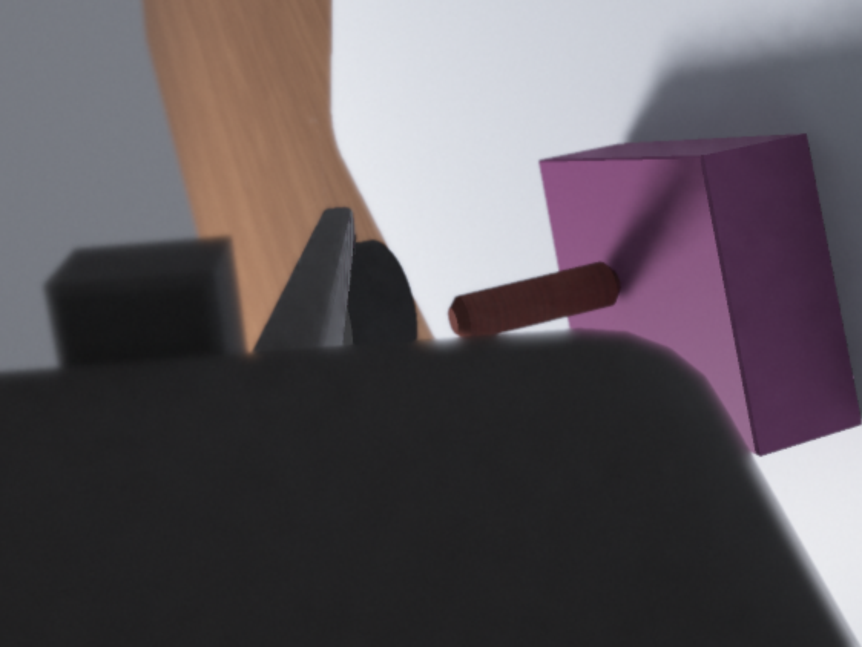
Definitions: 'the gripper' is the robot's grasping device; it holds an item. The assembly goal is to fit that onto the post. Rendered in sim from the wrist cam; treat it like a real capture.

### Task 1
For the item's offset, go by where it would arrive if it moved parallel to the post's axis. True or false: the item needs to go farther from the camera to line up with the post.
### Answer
True

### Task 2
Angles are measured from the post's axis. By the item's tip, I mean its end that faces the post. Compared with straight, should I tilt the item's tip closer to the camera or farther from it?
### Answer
Closer to the camera.

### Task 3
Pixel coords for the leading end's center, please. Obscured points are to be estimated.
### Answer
(384, 306)

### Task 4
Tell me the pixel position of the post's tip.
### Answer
(452, 321)

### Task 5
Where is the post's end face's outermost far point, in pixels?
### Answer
(448, 321)

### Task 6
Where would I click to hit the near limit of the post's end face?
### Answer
(456, 320)

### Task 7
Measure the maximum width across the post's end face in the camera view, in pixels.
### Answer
28

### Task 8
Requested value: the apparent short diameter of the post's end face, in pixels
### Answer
8

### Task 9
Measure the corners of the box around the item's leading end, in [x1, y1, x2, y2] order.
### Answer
[354, 239, 418, 375]

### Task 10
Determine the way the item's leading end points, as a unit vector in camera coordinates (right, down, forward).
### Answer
[0.89, -0.11, 0.45]

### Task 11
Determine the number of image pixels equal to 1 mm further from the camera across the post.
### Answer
1.9

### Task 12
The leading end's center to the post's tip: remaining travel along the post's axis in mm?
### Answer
12 mm

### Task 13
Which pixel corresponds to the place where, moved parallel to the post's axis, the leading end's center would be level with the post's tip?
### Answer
(454, 290)

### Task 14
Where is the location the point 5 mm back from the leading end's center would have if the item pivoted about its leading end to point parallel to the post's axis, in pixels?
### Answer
(354, 314)

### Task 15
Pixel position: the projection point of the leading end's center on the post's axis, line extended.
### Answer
(384, 337)
